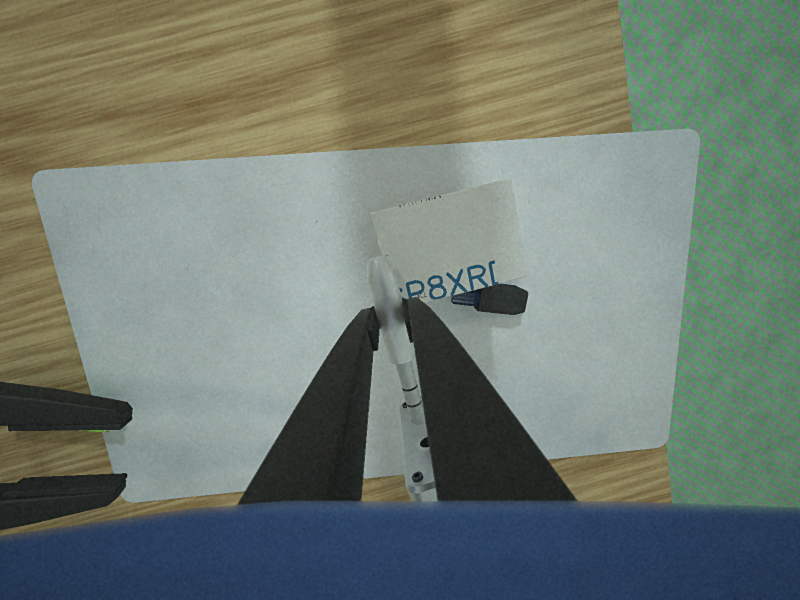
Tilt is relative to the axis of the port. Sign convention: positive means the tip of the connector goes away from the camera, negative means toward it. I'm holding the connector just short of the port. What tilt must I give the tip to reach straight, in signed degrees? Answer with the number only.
-4

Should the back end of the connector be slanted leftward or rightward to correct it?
It should be slanted leftward.

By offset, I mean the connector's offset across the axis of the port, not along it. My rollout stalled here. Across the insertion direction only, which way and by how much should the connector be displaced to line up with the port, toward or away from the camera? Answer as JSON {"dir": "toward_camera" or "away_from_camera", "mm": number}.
{"dir": "toward_camera", "mm": 4.4}
